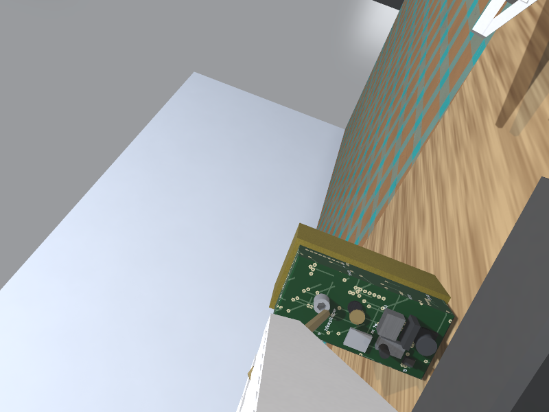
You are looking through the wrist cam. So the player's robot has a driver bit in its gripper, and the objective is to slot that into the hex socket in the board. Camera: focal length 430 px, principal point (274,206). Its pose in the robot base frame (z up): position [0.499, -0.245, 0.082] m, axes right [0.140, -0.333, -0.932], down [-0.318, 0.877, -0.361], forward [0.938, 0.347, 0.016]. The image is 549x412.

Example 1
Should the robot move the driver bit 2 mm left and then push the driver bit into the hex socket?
No. Swing the driver bit's rear end 9.8° right and 18.0° to the far side, pivoting on its tip. Twist it 13.1° counterclockwise, as seen from its rear end. Then make that move, and slide it straight in.

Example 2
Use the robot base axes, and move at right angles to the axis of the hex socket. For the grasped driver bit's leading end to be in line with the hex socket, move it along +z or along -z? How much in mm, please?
1 mm +z

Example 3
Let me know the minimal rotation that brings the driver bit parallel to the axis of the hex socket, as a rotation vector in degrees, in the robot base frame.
[2, -16, -12]

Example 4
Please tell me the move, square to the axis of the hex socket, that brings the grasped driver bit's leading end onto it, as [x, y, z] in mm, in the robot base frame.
[-0.1, 0.5, 1.5]

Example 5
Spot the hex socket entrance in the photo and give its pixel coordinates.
(321,306)

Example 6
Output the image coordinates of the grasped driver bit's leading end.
(325,313)

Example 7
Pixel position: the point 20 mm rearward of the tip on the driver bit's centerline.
(316,322)

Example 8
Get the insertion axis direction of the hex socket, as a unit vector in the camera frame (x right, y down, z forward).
[0.10, -0.21, 0.97]

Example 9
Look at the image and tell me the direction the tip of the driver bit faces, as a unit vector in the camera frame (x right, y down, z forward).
[0.28, 0.10, 0.96]

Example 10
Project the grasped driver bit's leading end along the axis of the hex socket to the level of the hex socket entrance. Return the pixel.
(325,306)

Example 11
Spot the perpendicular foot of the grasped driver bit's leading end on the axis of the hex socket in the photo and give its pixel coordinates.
(321,313)
